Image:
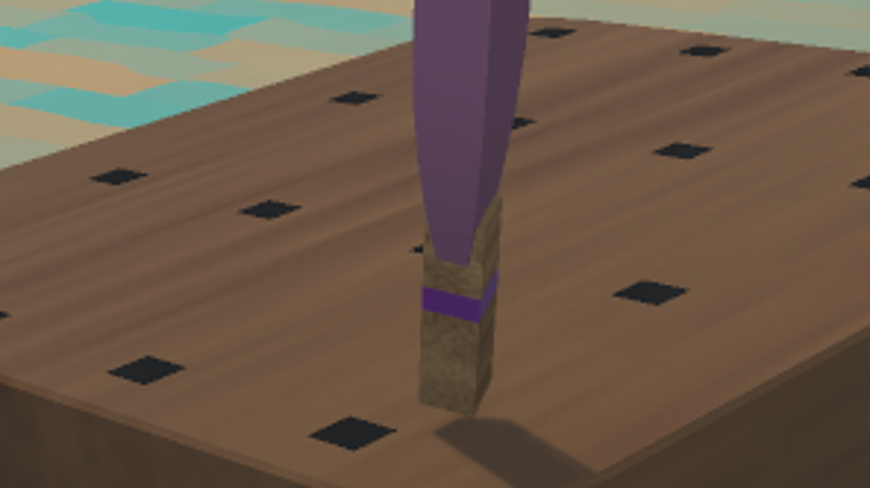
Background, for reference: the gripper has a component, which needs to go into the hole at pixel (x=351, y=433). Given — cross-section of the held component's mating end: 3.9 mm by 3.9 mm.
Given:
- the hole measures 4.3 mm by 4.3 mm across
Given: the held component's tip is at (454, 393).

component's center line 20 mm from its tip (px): (466, 153)
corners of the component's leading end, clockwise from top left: (436, 367), (491, 382), (473, 419), (417, 403)
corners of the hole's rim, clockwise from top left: (306, 436), (349, 415), (398, 430), (354, 451)
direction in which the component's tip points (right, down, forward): [0.05, 0.82, 0.56]
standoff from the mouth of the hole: 1.8 mm
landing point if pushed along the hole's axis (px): (456, 418)
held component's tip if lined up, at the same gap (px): (350, 407)
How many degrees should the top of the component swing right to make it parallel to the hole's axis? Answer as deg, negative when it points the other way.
-4
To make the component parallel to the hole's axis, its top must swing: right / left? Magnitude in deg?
4° left
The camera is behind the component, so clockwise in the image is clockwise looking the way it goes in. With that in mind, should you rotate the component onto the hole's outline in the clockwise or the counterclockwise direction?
Rotate it in the clockwise direction.
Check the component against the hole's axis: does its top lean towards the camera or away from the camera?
towards
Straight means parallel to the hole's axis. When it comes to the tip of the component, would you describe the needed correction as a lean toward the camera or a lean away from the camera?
Toward
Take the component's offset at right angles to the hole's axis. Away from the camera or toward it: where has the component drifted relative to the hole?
Away from it
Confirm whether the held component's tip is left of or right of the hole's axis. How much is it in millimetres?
7.0 mm right
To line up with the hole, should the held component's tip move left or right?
left
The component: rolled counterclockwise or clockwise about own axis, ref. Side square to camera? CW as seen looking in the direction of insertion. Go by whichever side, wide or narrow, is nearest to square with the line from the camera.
clockwise
